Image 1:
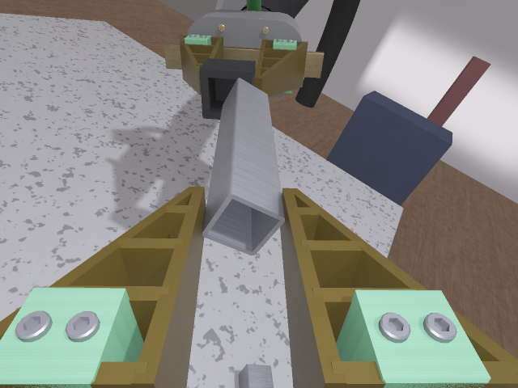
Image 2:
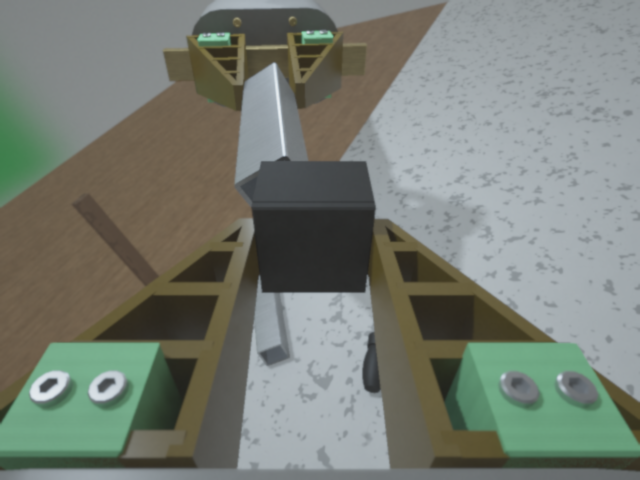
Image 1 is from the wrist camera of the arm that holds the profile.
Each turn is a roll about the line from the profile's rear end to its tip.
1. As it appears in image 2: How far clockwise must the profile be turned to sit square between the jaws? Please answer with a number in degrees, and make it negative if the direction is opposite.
+29
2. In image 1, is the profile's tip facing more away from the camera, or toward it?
away
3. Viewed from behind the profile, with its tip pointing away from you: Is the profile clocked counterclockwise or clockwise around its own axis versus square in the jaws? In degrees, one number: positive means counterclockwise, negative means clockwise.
-29
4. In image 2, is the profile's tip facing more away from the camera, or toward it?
toward
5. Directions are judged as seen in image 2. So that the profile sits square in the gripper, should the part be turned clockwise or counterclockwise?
clockwise
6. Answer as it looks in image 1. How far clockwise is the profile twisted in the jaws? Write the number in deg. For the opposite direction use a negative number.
+29
